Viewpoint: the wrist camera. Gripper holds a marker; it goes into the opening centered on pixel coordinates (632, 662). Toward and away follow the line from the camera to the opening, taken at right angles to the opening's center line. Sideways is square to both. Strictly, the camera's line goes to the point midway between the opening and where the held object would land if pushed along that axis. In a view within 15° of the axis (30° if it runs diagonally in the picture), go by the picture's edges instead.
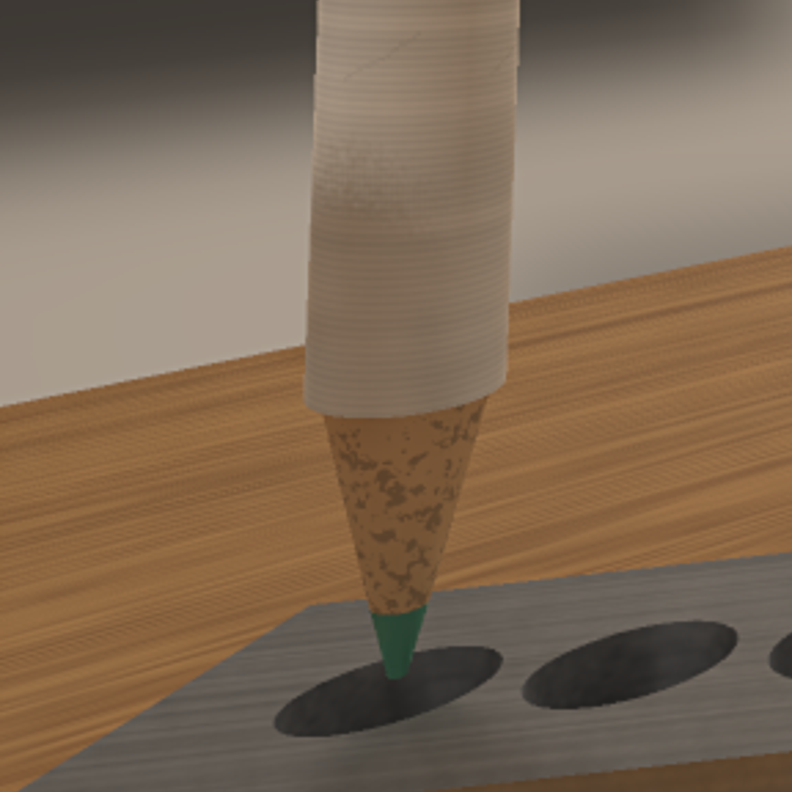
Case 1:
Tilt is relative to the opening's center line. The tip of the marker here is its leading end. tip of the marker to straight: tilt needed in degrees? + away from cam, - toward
-8°
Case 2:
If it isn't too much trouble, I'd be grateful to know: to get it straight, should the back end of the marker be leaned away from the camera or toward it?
Away
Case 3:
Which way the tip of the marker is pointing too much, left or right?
It points too much to the left.
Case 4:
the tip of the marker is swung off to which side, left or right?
left
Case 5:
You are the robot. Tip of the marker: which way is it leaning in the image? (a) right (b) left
b
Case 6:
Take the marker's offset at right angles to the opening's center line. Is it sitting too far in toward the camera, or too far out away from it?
Too far out away from it
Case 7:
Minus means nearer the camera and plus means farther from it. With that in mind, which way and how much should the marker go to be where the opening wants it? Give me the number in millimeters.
-11.0 mm
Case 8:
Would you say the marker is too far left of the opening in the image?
Yes
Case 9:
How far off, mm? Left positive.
16.1 mm
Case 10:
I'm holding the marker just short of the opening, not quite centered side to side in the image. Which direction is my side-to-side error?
Leftward.
